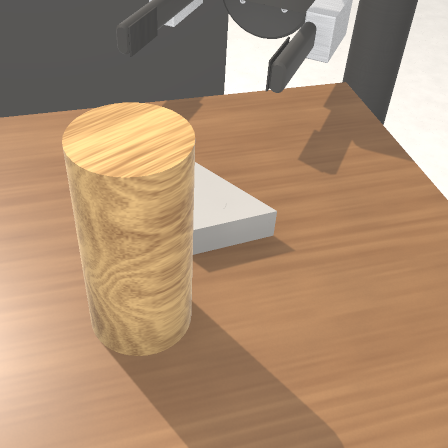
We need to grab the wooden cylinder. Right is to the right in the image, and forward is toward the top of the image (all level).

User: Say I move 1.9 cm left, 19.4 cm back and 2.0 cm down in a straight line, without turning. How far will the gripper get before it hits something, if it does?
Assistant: About 6.4 cm
